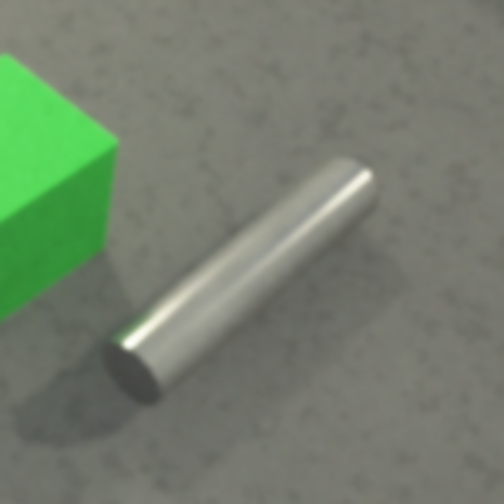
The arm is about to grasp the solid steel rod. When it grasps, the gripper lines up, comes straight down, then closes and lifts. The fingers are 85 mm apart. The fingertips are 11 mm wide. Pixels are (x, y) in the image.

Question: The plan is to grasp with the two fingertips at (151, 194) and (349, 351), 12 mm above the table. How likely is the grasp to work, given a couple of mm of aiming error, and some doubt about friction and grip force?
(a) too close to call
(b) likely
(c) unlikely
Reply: b
